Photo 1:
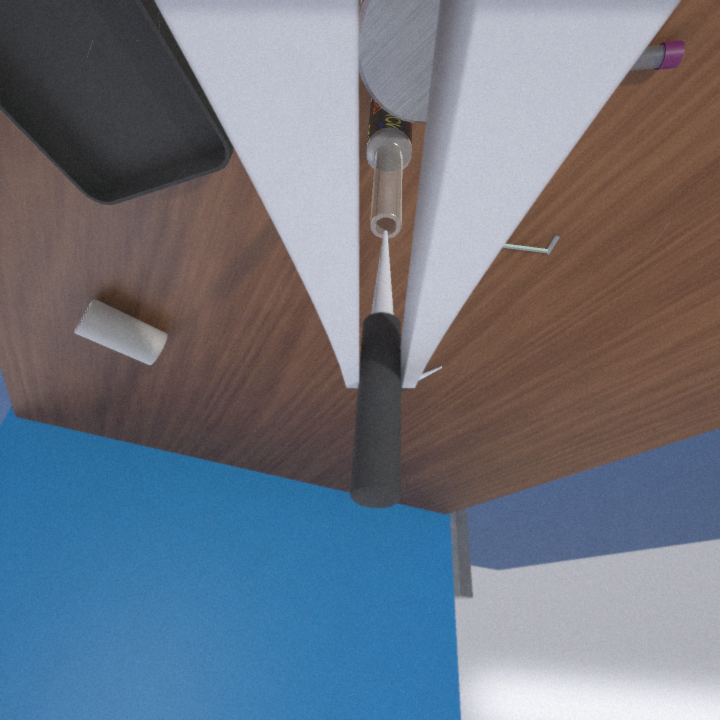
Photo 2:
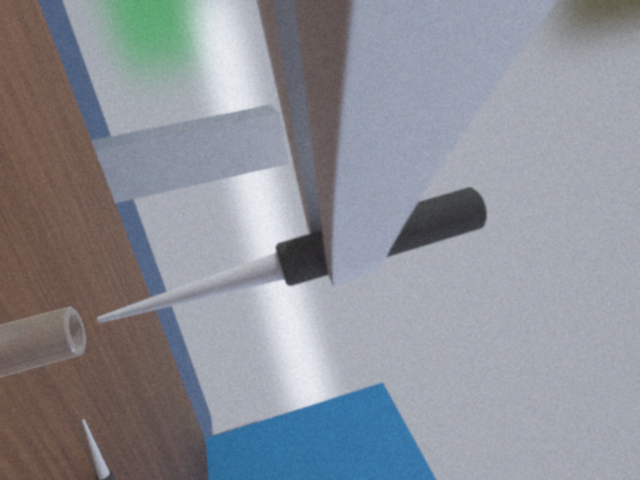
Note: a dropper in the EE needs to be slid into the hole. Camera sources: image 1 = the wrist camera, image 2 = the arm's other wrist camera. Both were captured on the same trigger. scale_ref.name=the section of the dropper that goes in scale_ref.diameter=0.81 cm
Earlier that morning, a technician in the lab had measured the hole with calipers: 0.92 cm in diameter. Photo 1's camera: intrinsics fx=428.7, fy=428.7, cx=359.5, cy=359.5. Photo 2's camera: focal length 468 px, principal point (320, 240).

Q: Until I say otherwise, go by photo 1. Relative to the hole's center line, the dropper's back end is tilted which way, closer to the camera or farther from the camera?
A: closer

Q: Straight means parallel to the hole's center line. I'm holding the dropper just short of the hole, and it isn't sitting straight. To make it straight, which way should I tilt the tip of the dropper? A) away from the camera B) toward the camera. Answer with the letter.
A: B

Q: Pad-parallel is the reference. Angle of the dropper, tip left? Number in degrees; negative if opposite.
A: -3

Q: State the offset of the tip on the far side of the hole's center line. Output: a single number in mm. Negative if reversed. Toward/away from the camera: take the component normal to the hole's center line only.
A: -2.7

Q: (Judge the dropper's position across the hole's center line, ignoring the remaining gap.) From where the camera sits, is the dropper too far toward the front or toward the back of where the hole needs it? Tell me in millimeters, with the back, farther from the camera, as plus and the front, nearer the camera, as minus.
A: -2.7 mm
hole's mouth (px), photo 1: (385, 226)
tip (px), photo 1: (385, 232)
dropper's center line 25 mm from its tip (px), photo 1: (383, 272)
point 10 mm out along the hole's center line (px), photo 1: (385, 242)
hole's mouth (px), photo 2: (76, 330)
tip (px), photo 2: (98, 319)
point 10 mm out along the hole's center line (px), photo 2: (114, 320)
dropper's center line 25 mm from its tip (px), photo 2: (190, 292)
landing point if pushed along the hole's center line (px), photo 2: (72, 327)
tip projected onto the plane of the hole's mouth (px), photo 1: (385, 221)
